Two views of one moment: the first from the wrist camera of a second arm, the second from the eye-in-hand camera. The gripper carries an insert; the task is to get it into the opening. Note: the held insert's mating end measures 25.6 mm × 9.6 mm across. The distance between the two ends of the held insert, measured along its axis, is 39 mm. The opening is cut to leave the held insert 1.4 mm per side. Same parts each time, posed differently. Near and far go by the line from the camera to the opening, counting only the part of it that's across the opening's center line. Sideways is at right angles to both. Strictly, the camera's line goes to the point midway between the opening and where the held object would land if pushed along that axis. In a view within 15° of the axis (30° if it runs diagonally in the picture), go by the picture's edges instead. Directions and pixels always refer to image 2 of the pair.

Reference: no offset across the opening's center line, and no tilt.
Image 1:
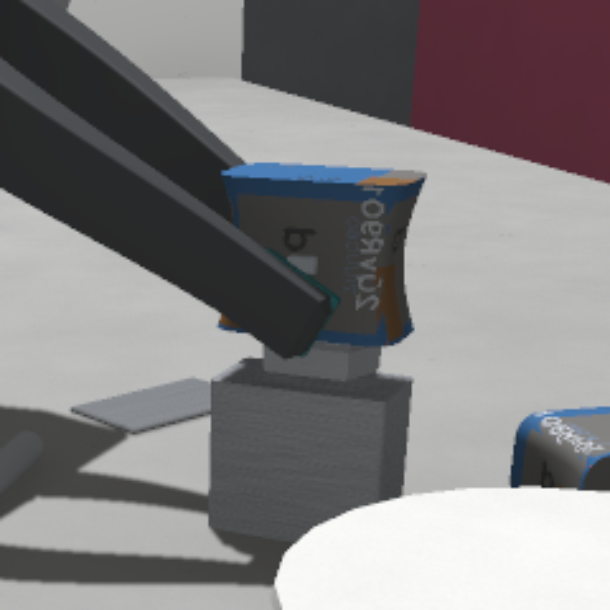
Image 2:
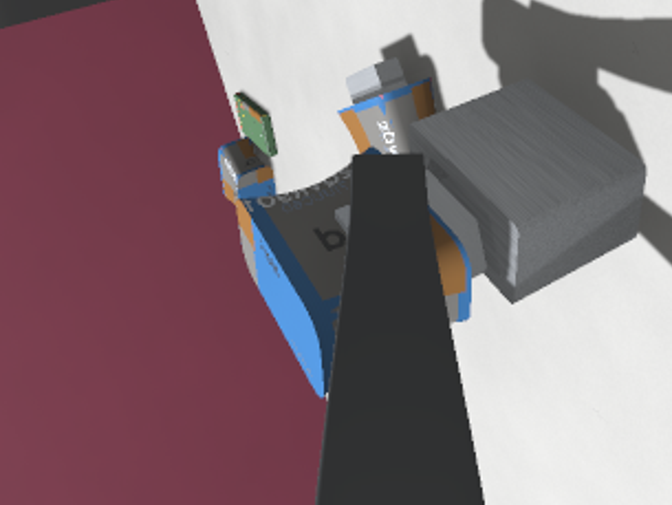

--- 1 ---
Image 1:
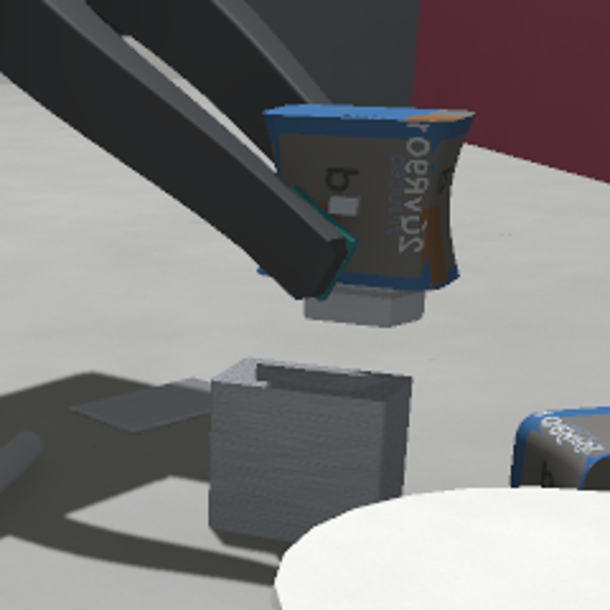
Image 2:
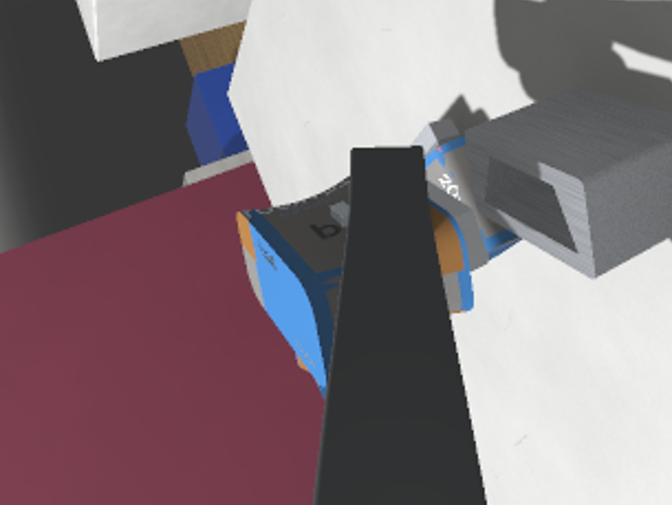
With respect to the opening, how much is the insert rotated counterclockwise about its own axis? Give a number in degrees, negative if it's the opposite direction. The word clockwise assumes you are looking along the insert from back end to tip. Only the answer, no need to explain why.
-2
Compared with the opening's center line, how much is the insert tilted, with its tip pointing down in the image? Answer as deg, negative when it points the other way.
0
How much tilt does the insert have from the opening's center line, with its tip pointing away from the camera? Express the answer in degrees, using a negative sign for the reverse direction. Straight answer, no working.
0
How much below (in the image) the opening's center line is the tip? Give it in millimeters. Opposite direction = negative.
-3.1
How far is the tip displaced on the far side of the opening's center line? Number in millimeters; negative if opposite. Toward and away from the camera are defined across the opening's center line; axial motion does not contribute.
7.2
